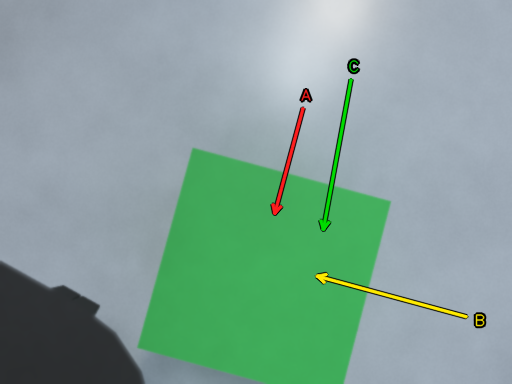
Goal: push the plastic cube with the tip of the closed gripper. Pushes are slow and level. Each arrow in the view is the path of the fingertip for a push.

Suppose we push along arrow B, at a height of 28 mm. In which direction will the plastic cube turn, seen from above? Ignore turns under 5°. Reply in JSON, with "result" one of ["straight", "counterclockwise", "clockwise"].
{"result": "straight"}

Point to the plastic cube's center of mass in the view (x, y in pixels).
(263, 262)
